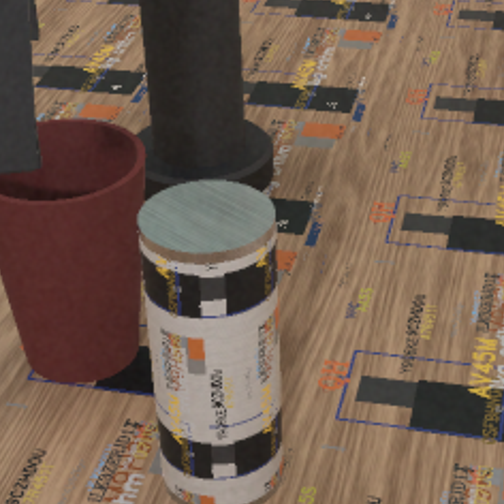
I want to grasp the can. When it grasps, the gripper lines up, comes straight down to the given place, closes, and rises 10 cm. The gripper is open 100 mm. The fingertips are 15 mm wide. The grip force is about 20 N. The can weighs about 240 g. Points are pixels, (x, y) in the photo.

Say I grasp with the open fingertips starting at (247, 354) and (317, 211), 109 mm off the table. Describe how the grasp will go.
It slips out as the fingers close.
